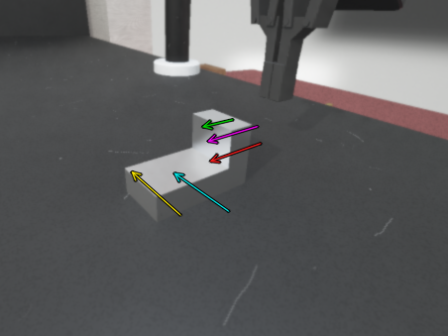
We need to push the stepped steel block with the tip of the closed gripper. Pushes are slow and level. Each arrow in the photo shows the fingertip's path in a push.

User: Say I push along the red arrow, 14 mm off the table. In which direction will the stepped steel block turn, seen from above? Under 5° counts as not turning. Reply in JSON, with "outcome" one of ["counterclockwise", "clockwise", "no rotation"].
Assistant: {"outcome": "no rotation"}
